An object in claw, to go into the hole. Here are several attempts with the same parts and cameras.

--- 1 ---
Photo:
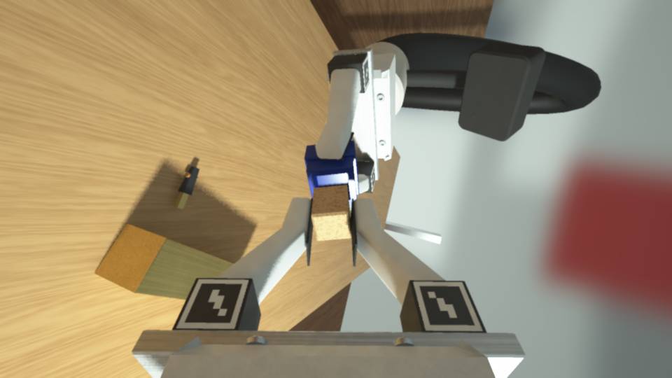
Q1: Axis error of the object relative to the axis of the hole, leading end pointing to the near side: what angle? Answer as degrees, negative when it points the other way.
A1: 0
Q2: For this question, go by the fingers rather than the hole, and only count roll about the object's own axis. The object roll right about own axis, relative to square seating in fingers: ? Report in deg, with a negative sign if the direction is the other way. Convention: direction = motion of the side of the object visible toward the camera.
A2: -8
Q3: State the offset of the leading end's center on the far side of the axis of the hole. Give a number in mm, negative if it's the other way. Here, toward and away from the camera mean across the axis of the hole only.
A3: -0.4
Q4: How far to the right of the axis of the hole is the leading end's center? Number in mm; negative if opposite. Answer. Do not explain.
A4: -0.1
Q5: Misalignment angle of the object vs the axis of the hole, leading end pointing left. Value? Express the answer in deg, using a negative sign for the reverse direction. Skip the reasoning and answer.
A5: 0
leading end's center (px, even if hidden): [332, 198]
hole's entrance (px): [332, 188]
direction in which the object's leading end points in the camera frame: [0.00, -0.58, 0.81]
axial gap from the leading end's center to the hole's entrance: 8.7 mm

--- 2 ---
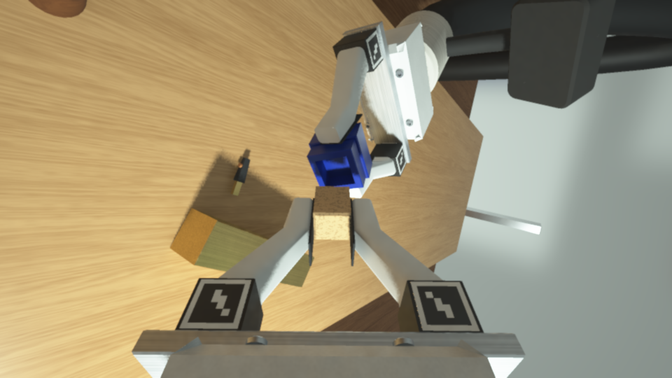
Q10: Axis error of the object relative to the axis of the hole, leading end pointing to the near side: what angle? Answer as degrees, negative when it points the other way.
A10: -7
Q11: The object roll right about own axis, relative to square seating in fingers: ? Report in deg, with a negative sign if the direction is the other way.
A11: 0
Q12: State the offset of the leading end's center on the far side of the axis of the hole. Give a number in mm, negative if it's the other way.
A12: 4.6
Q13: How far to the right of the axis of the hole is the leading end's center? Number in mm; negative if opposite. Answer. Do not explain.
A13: 2.8
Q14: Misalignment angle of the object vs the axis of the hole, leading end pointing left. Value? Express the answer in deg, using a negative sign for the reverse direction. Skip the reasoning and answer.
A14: 11
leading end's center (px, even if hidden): [332, 198]
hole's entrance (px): [335, 172]
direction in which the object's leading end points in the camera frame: [0.00, -0.59, 0.81]
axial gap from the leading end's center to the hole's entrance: 13.7 mm

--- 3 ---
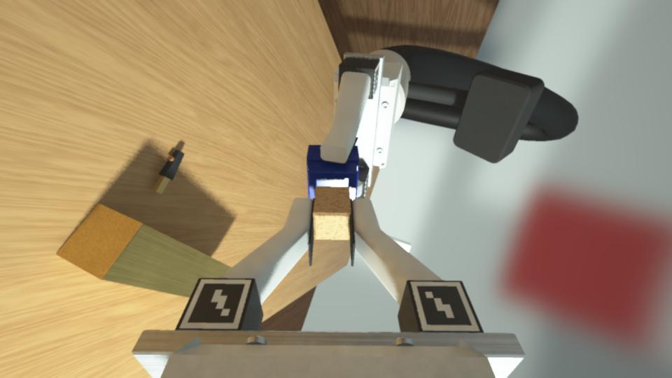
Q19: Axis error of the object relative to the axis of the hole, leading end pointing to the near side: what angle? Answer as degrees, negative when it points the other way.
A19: 0
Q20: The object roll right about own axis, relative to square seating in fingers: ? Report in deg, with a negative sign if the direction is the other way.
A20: 0
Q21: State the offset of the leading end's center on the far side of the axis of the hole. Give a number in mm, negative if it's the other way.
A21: 0.0
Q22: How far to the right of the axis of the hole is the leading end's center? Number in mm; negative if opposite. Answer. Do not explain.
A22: 0.0
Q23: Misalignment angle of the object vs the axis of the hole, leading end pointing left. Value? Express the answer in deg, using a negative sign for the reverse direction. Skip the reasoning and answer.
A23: 0
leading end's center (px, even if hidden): [332, 198]
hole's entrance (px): [332, 192]
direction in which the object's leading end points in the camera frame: [0.00, -0.59, 0.81]
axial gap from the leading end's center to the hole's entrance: 4.9 mm

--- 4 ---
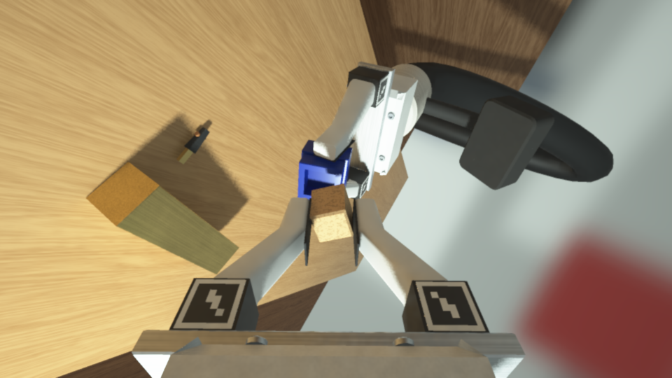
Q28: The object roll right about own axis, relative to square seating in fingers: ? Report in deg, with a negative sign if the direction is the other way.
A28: -16
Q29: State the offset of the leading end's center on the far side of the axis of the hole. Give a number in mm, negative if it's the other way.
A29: -7.3
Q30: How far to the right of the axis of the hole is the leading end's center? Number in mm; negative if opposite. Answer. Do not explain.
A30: 8.7
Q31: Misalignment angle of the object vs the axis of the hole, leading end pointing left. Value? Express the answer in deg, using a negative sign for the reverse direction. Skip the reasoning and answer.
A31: 10
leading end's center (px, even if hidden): [332, 198]
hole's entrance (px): [318, 185]
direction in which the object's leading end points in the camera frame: [0.00, -0.59, 0.81]
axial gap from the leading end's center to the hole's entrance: 16.3 mm

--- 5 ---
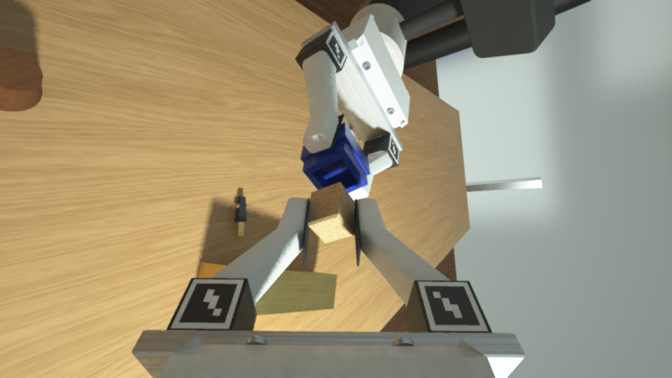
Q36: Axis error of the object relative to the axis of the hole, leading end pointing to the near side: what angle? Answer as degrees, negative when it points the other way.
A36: 6
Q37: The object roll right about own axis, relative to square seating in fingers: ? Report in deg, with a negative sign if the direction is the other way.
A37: -30
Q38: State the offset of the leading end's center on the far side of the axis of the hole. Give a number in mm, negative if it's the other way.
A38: 5.0
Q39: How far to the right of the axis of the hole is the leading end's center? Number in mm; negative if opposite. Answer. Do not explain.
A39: -0.6
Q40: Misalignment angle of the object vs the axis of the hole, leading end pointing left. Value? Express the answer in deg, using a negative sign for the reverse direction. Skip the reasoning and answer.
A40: -2
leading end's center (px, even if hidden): [333, 196]
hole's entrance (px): [335, 178]
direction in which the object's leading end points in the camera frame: [0.06, -0.70, 0.72]
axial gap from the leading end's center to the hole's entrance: 7.8 mm

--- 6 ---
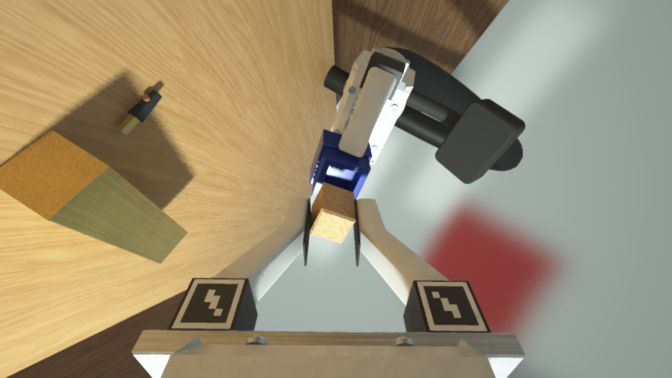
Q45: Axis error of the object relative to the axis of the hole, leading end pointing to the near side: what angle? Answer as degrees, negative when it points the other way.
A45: -4
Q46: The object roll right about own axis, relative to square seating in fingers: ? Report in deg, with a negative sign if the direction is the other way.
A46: 22
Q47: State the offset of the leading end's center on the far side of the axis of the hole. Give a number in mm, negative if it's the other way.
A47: 2.0
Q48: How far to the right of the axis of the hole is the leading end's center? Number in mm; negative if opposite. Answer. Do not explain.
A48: -4.2
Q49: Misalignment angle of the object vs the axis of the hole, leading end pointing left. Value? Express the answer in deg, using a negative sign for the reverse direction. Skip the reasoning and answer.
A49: -1
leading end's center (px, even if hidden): [332, 198]
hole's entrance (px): [340, 182]
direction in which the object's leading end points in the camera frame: [0.00, -0.59, 0.81]
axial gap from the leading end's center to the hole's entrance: 9.7 mm

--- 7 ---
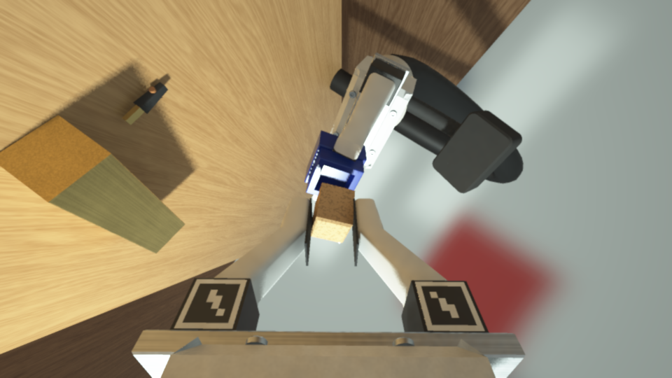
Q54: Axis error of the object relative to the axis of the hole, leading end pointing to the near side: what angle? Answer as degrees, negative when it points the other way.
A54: 10
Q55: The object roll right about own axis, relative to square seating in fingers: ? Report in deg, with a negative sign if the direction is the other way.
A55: 14
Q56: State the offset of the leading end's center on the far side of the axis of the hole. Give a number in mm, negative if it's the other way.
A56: -2.2
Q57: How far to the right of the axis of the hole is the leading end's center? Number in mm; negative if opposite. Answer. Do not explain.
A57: 0.6
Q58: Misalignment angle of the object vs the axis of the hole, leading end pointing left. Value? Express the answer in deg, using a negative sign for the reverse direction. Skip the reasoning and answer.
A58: -4
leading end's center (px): [334, 195]
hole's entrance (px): [334, 182]
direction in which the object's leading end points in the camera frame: [0.09, -0.76, 0.65]
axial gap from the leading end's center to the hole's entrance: 12.4 mm

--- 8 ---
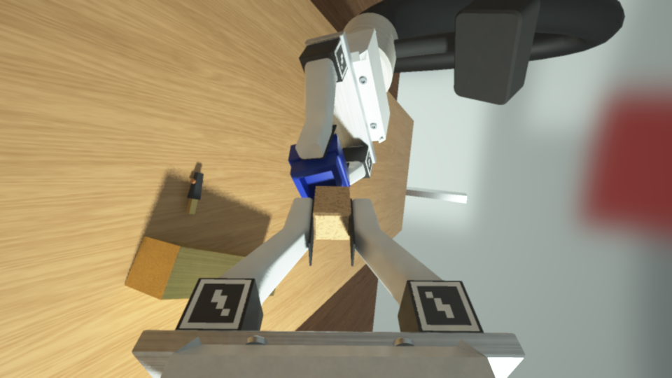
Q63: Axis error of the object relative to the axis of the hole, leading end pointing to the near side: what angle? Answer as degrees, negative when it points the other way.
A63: -5
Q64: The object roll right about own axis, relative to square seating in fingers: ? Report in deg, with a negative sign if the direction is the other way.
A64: 0
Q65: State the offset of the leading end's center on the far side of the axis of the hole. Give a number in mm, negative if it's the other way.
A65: -0.8
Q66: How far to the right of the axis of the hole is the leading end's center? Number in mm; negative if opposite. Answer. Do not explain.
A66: 6.1
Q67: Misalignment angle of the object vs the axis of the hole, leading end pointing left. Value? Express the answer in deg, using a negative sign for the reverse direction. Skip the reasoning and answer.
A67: -1
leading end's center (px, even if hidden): [332, 198]
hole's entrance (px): [320, 187]
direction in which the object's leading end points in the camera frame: [0.00, -0.59, 0.81]
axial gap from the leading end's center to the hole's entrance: 9.2 mm
